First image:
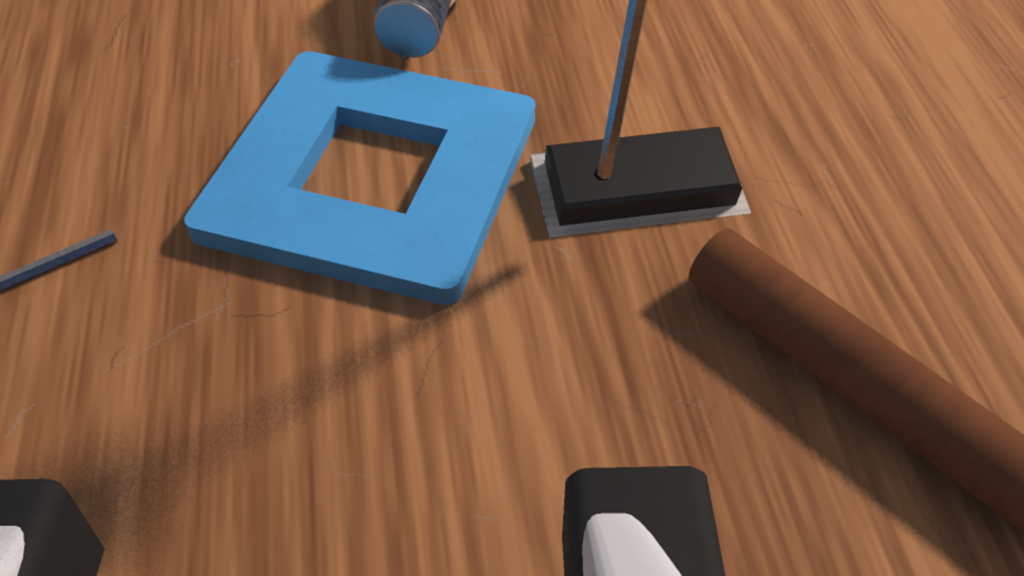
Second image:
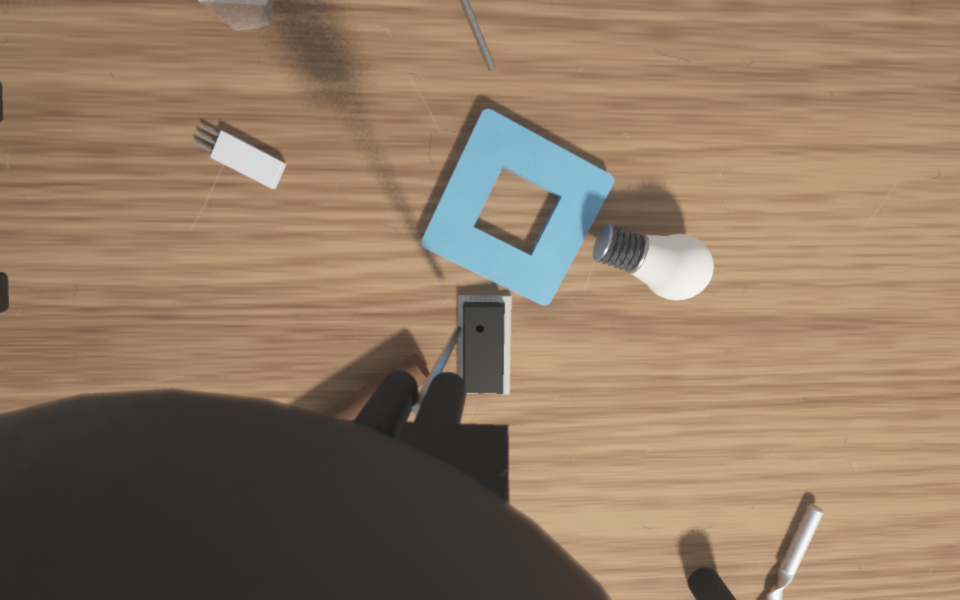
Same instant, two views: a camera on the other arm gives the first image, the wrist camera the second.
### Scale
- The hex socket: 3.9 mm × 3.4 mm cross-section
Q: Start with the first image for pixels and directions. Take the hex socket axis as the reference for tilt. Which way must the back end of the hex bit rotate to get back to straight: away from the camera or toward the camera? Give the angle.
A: Away from the camera, 1.7°
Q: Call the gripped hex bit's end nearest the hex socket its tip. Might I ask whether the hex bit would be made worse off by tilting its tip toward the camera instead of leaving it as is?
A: No
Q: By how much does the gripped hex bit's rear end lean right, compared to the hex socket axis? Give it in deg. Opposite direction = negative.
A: 0.7
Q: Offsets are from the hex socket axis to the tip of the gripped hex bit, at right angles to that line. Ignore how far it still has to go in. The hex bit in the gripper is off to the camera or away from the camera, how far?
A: To the camera, 9 mm.
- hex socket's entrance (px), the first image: (601, 174)
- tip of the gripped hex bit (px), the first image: (604, 173)
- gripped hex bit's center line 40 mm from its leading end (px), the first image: (632, 31)
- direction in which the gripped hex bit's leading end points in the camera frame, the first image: [-0.04, 0.49, 0.87]
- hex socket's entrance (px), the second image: (479, 328)
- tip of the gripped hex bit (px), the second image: (458, 329)
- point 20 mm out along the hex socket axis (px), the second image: (477, 341)
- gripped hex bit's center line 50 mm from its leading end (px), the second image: (437, 370)
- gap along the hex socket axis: 11 mm
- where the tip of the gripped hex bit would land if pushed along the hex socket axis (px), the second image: (461, 323)
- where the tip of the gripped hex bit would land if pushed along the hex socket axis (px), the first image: (599, 205)
